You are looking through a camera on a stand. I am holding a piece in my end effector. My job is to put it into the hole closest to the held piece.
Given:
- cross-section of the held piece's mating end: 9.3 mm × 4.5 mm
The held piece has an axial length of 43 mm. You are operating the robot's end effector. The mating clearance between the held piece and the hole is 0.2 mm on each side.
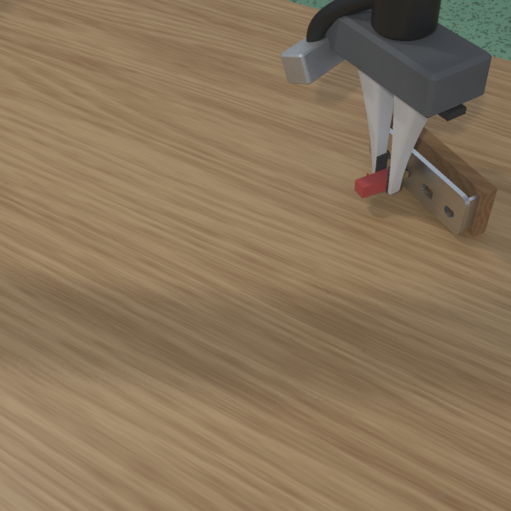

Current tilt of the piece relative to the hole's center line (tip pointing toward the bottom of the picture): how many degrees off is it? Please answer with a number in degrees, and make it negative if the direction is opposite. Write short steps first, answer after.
Tip at [405, 172]
30 mm back along its center line: [373, 184]
If it were straight, that would be at [374, 185]
The difference has a component of 1.6 px toward the top of the picture
At about 1.27 px/mm, that's 1.6 / 1.27 = 1.3 mm
Its rear end leans asin(1.3 / 30) = 2° that way, so its tip points toward the bottom of the picture
=> +2

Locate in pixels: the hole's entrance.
[406, 172]

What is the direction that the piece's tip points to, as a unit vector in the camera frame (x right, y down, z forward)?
[0.91, -0.32, 0.27]

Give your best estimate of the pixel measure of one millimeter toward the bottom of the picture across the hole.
1.3

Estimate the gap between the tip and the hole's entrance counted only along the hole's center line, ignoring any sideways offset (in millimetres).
1.3

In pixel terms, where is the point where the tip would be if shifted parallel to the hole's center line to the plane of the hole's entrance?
[406, 172]
